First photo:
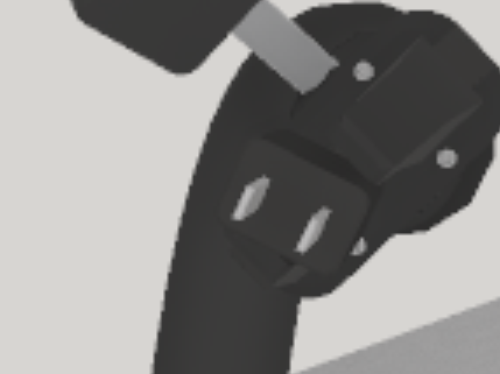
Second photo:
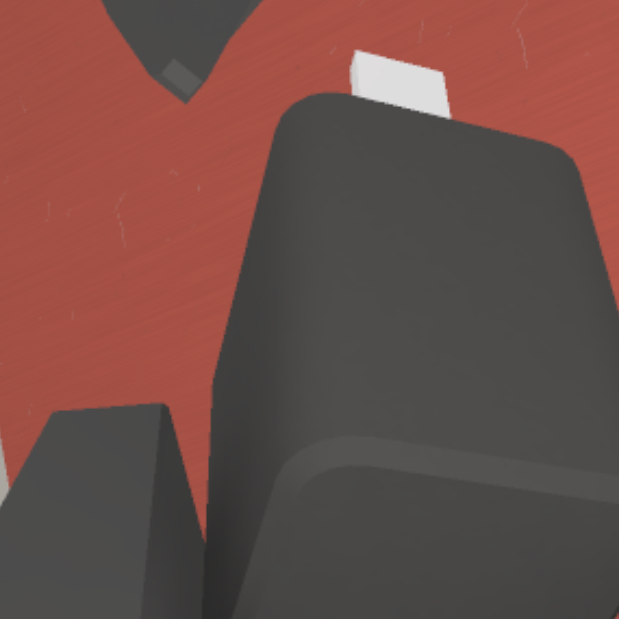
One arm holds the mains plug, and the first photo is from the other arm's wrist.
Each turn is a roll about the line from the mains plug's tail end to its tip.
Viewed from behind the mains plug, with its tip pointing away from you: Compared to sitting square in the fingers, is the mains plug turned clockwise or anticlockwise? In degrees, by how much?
20° clockwise
